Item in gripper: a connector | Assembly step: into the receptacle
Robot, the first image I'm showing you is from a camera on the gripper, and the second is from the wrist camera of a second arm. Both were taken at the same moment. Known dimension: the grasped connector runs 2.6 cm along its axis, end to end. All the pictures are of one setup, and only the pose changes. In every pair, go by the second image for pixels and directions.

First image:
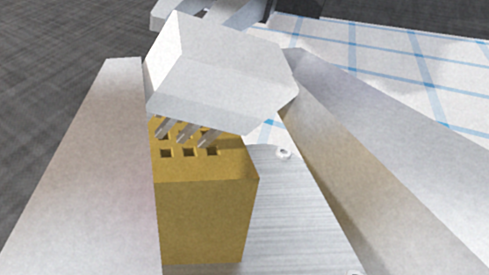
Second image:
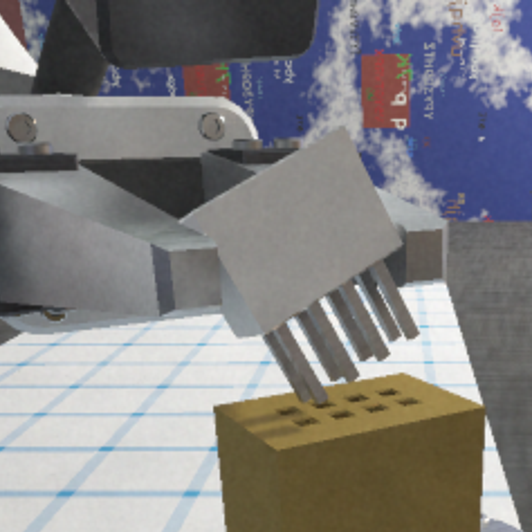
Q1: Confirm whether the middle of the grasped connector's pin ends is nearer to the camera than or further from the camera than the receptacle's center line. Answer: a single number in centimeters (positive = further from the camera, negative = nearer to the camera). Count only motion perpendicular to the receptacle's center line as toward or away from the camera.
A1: 0.1
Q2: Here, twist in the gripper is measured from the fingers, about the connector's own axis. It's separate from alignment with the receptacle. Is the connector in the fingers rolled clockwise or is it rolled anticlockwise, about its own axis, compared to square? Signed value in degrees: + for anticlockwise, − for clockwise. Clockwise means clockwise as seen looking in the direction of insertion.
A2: -4
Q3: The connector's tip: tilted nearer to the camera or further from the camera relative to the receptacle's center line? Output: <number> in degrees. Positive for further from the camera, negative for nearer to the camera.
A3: -1
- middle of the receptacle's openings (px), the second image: (348, 406)
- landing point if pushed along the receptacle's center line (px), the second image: (361, 404)

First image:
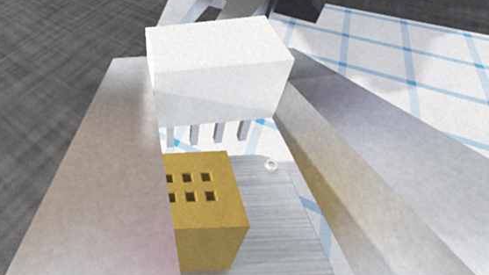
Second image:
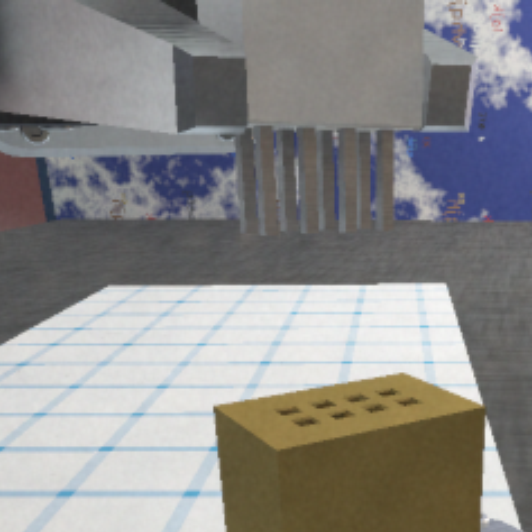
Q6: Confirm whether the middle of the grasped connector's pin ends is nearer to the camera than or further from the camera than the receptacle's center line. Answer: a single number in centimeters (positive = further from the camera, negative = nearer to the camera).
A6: -0.3
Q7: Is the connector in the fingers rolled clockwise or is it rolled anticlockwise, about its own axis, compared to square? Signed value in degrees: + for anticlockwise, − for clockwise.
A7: 2
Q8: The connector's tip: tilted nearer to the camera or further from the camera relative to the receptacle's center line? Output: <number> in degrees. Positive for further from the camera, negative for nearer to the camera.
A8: -3
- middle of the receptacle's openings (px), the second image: (348, 406)
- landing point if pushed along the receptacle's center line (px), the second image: (325, 414)

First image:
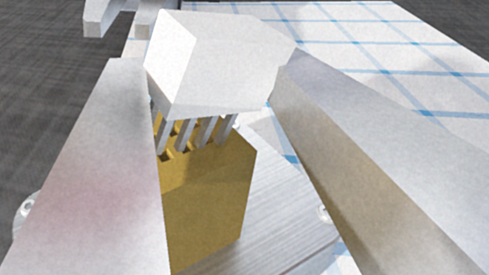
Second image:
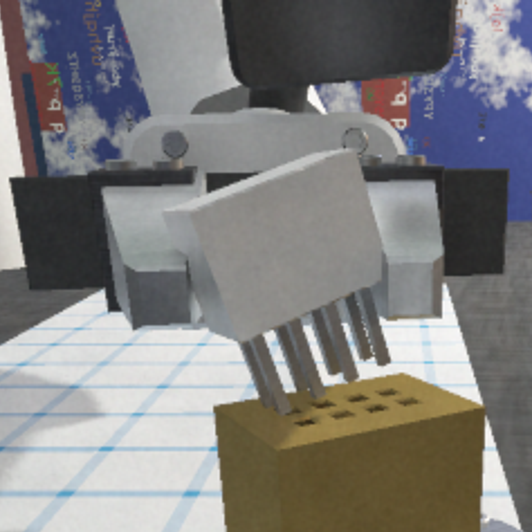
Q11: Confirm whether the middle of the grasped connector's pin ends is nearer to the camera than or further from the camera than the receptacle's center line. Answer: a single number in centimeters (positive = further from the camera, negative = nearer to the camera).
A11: 0.1
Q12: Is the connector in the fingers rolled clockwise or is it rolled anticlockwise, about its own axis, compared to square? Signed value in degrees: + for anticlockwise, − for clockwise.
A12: 21
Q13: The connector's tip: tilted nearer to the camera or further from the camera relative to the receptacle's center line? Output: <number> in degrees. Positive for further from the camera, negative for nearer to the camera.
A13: 3
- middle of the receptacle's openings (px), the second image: (348, 406)
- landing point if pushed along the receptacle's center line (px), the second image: (328, 404)

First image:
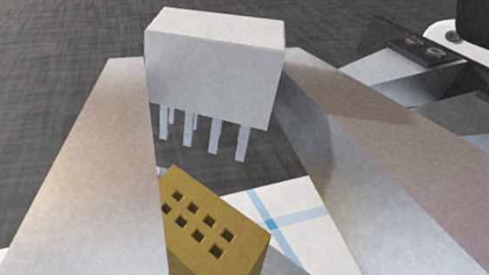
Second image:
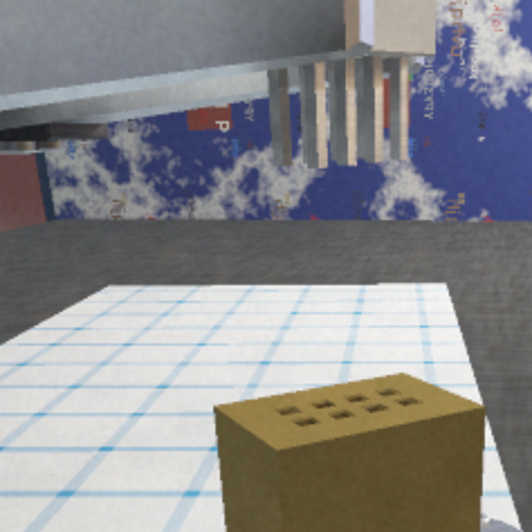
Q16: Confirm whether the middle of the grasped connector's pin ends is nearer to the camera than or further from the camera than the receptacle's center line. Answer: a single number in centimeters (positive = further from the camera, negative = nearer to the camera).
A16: 0.0
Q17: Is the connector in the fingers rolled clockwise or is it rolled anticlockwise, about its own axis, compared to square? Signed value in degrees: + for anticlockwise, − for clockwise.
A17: -24
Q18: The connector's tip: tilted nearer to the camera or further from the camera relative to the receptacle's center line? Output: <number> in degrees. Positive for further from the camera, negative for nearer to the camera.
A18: 2
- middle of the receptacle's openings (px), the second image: (348, 406)
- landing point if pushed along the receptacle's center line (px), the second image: (349, 406)

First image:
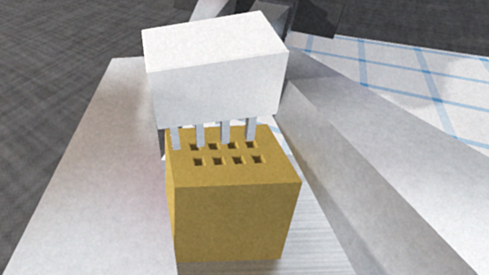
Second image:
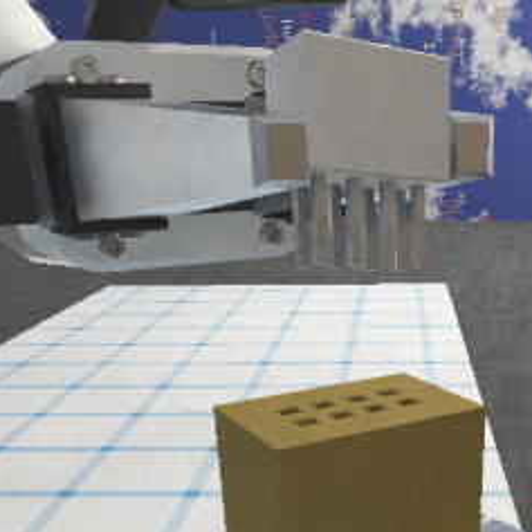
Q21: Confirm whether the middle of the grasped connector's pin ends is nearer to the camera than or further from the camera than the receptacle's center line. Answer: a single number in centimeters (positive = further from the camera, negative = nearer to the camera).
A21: 1.1
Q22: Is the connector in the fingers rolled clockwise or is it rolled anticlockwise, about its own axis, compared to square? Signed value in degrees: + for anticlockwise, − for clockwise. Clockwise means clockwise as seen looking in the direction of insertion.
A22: 1
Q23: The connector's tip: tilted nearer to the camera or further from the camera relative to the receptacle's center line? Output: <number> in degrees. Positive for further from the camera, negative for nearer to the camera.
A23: -13
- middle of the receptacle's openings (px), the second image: (348, 406)
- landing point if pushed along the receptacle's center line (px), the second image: (363, 382)
